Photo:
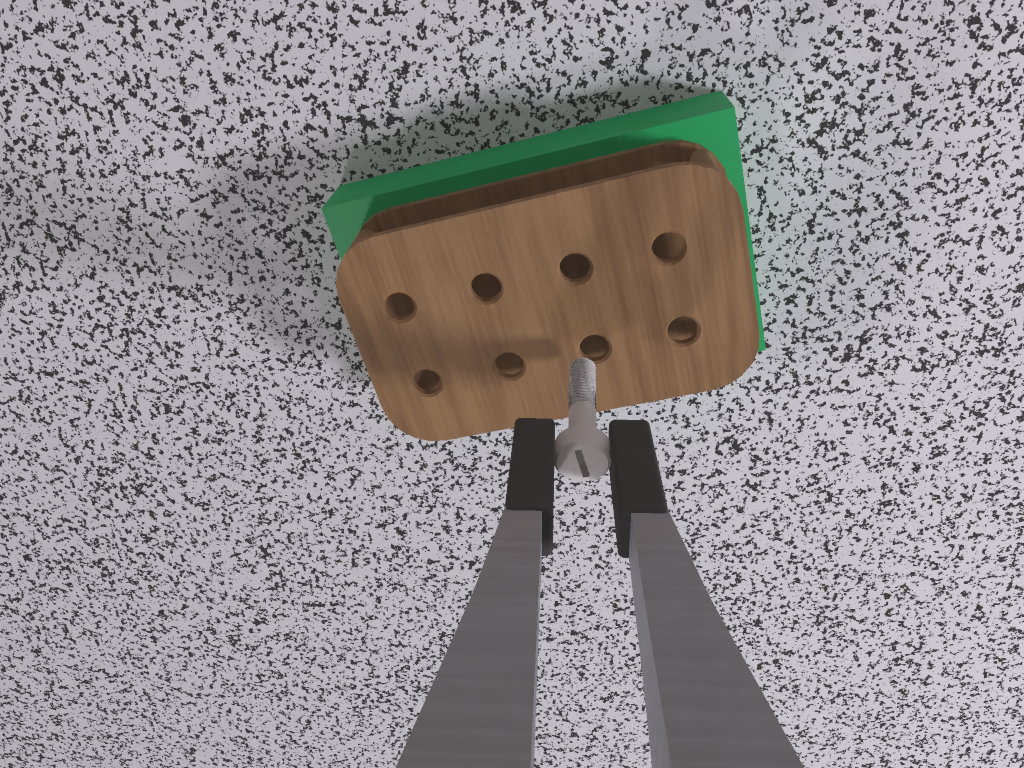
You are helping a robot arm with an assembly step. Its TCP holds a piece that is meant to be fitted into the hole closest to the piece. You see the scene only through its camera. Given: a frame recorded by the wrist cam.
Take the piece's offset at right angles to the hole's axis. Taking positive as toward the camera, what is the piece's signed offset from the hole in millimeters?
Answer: -1 mm
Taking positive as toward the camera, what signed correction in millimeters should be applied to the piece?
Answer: +1 mm
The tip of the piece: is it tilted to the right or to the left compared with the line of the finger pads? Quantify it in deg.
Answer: 0.8° right
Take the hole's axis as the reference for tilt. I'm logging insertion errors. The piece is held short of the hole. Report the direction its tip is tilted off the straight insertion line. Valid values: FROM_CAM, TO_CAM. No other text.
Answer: TO_CAM
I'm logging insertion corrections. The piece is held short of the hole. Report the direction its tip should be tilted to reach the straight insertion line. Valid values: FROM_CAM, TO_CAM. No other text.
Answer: FROM_CAM
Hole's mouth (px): (594, 349)
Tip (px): (582, 367)
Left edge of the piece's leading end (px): (569, 367)
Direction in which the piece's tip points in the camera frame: [0.06, -0.65, 0.76]
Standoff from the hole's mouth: 7 mm
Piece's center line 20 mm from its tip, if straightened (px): (583, 414)
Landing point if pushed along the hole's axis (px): (582, 352)
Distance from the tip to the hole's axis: 3 mm
